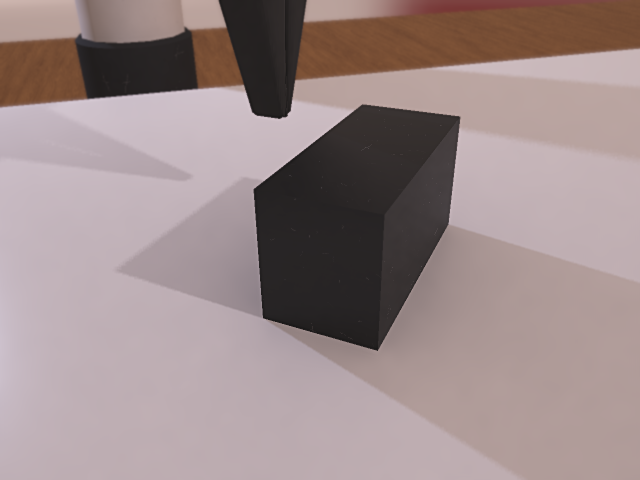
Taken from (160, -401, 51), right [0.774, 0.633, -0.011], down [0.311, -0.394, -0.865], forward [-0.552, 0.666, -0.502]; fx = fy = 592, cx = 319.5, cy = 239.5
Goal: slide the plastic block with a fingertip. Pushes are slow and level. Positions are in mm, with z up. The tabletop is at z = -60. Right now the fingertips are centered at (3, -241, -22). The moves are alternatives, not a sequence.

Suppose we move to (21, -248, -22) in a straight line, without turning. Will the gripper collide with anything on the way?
No.

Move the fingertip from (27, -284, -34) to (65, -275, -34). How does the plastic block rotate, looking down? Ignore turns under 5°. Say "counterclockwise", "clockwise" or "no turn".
counterclockwise

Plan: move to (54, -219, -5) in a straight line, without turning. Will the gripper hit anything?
No

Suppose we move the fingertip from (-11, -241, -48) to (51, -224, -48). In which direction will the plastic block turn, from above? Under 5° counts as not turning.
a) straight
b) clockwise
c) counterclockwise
b

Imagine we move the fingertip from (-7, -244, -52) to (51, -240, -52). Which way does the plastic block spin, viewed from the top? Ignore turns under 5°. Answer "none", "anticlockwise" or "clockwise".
clockwise

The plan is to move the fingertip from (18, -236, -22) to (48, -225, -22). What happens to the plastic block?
It slides, and turns clockwise by about 20° (seen from above).

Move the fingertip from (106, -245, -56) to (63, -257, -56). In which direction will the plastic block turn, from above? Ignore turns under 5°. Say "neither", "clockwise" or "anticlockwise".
neither

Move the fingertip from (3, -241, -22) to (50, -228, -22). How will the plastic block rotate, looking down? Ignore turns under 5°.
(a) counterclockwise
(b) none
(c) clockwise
c

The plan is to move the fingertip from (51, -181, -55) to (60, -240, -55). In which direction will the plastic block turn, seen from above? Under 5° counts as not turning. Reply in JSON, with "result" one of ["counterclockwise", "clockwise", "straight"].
{"result": "straight"}

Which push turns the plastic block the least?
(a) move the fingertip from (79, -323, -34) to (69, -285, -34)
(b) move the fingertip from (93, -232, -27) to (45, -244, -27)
(a)

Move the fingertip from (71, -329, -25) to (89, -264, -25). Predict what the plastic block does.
It slides, and turns counterclockwise by about 25° (seen from above).

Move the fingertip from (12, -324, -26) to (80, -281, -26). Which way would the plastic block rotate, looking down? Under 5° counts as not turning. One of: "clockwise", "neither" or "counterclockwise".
counterclockwise
